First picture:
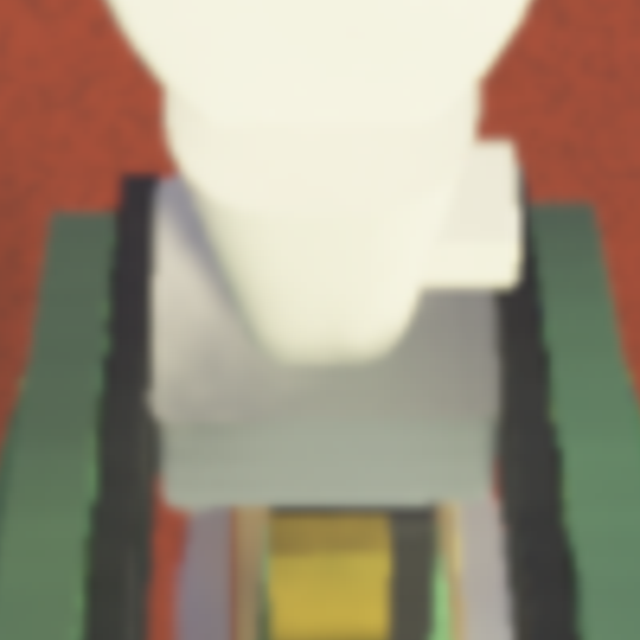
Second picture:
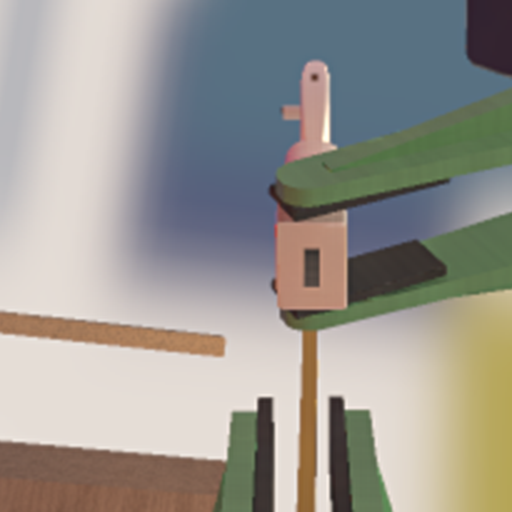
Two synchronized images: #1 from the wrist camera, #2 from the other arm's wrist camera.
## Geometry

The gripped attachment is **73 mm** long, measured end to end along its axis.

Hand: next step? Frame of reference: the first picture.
It's lined up and straight, so guide it straight on.
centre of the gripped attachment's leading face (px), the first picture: (325, 385)
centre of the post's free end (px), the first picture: (328, 534)
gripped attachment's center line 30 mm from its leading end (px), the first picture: (320, 99)
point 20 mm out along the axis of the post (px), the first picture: (325, 389)
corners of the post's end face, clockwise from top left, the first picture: (267, 515), (388, 513), (389, 554), (267, 555)
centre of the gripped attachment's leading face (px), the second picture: (311, 267)
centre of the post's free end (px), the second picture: (310, 350)
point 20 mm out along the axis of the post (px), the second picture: (312, 268)
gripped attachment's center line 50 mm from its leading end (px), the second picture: (315, 126)
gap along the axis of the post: 20.1 mm
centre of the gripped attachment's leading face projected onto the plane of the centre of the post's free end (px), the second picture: (309, 350)
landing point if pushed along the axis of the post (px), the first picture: (328, 531)

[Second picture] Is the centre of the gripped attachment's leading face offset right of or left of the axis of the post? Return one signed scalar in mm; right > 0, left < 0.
-0.1

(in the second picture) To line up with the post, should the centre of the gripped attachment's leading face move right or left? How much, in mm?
right, 0.1 mm
